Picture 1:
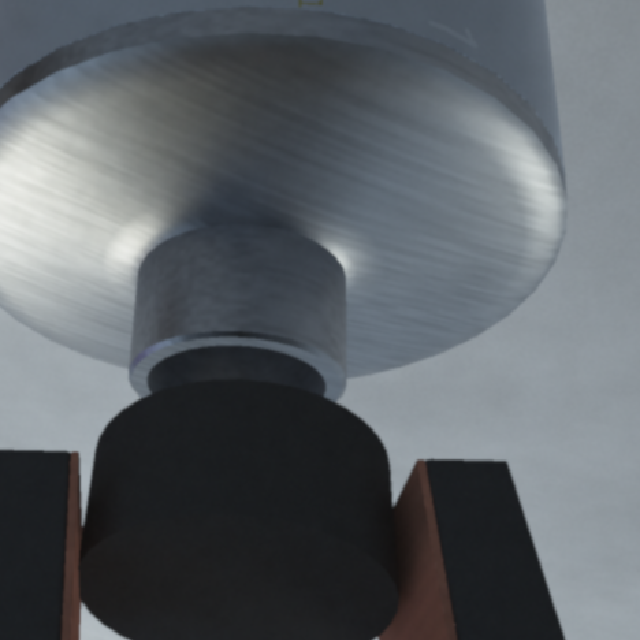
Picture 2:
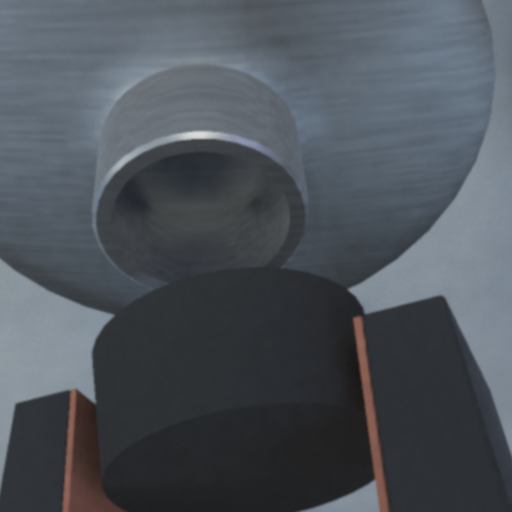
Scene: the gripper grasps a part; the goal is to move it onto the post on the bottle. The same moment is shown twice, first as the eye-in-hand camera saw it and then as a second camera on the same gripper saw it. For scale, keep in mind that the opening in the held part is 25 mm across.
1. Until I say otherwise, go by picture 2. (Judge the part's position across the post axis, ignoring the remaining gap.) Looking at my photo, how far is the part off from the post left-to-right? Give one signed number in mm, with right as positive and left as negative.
+2.6 mm

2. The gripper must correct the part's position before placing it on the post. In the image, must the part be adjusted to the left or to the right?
To the left

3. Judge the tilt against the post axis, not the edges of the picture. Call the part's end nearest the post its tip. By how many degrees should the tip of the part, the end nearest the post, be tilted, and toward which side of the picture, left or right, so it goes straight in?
7° to the right

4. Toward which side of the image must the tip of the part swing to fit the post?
Right

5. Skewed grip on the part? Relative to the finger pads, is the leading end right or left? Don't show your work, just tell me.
left

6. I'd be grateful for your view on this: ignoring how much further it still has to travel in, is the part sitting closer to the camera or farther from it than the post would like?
farther

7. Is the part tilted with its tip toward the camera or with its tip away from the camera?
It's tilted 12° with its tip toward the camera.
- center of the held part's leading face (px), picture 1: (239, 469)
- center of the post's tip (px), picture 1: (235, 387)
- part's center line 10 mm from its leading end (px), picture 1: (235, 559)
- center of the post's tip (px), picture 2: (199, 224)
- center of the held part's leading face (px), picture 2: (227, 345)
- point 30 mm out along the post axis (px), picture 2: (204, 453)
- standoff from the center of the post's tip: 12.2 mm
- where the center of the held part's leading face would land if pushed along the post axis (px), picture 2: (224, 264)
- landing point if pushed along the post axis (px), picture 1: (244, 359)
